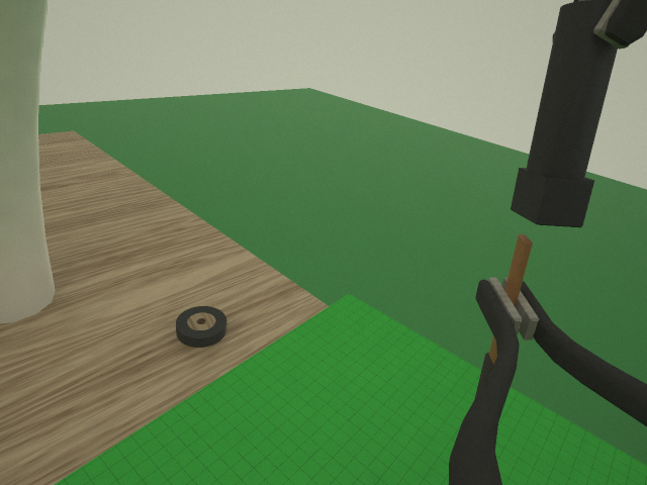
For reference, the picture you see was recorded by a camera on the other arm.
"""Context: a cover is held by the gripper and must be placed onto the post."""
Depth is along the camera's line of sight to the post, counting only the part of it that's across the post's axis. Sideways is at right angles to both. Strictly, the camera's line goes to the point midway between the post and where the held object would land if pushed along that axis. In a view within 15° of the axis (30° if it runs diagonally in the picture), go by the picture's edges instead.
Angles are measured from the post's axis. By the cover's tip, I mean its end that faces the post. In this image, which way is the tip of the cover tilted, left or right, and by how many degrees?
Right, 2 degrees
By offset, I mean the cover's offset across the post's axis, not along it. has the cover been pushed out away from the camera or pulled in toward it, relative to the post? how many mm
pushed out away from the camera, 2 mm
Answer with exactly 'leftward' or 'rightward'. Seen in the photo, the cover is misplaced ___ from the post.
rightward
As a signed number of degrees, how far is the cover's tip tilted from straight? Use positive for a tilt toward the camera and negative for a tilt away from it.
+11°
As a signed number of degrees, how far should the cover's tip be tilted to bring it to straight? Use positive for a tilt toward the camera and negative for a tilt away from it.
-11°
